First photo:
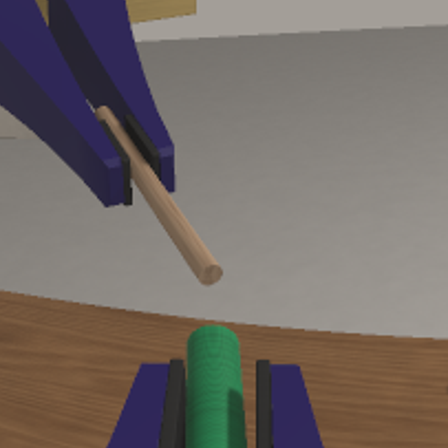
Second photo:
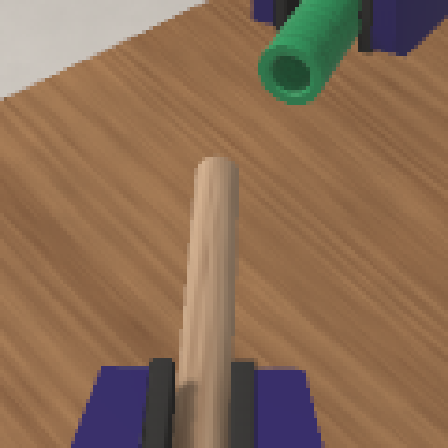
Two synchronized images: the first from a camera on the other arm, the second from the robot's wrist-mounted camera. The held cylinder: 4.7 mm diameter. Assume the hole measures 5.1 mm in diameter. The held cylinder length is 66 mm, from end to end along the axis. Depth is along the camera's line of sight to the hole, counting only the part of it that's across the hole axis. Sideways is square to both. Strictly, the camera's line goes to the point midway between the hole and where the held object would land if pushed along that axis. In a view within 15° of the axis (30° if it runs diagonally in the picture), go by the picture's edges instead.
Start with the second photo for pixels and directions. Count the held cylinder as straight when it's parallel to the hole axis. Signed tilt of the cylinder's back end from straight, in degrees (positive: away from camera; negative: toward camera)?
-18.0°
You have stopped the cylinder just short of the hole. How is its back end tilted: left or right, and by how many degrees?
Right, 16.3°
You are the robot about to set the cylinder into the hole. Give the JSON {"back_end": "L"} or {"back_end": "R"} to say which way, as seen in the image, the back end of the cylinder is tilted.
{"back_end": "R"}
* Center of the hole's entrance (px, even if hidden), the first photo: (212, 345)
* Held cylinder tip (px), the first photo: (210, 275)
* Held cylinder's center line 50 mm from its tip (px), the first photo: (123, 145)
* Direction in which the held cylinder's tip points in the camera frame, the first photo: [0.44, 0.38, -0.81]
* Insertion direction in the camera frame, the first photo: [0.06, 0.30, -0.95]
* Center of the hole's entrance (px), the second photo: (289, 75)
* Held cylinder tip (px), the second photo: (217, 174)
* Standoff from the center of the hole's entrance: 21 mm
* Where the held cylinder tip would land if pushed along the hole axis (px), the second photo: (289, 75)
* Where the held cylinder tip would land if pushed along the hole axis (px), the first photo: (212, 345)
